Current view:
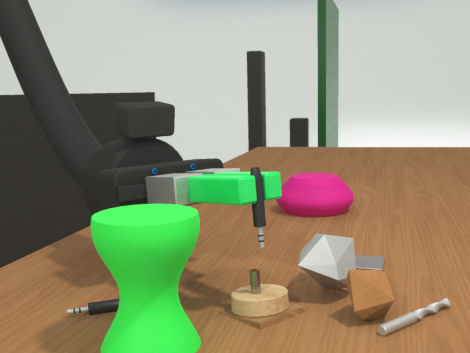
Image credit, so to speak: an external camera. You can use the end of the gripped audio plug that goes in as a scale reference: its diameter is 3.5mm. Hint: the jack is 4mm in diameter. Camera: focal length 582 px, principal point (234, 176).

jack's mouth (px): (254, 269)
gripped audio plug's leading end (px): (261, 248)
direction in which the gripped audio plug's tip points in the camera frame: [0.08, 0.99, 0.07]
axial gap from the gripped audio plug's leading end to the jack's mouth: 1.49 cm
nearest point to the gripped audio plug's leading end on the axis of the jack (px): (252, 246)
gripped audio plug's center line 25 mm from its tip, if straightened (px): (258, 208)

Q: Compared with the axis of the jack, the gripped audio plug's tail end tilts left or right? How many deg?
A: 0°

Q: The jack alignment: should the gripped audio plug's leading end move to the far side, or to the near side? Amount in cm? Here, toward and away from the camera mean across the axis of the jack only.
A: Unclear from this view: probably between 0.30 cm to the near side and 0.80 cm to the far side. A closer look or another angle would help.
